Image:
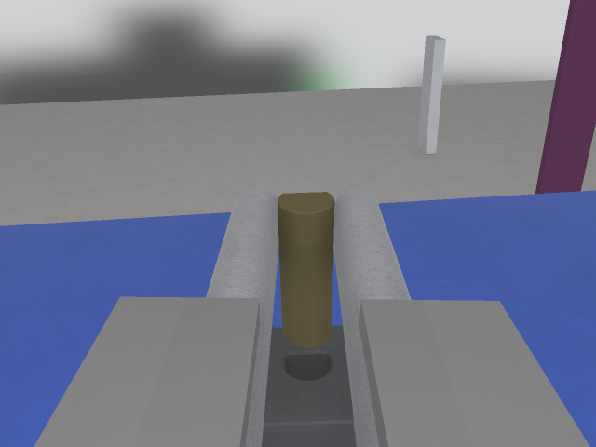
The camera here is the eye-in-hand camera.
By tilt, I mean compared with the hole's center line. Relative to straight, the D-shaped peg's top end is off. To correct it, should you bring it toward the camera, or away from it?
away
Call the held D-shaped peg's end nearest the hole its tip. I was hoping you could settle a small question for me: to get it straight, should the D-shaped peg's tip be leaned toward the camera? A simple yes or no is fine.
Yes
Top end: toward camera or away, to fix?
away
